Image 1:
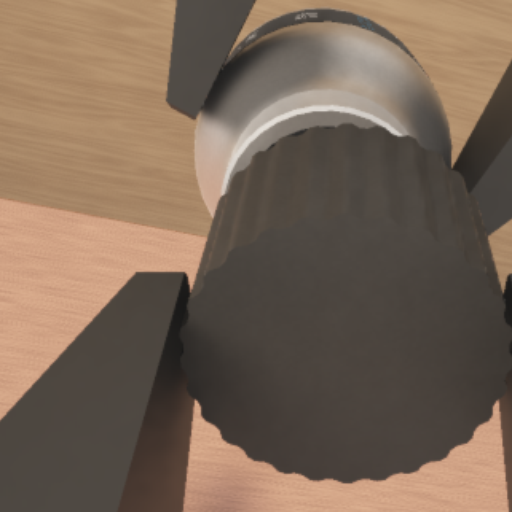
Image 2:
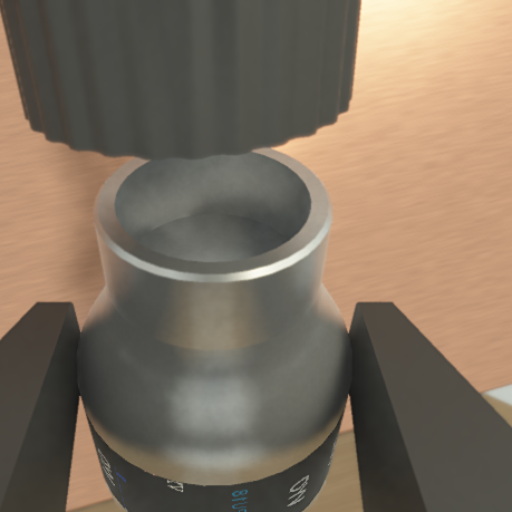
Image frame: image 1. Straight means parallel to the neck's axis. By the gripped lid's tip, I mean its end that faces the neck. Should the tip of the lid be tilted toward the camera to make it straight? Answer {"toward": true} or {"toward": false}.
{"toward": false}
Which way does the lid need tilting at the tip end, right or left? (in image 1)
Left
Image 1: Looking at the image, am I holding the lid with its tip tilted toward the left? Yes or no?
No
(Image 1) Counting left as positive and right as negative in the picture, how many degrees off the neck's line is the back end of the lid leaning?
3°
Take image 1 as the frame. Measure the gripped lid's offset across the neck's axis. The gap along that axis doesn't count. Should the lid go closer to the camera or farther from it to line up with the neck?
Closer
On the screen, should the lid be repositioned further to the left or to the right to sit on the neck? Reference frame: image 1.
It should be repositioned further to the left.
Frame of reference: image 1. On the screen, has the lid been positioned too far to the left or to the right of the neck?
It has been positioned too far to the right.
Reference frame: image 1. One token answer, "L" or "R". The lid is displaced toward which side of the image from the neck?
R
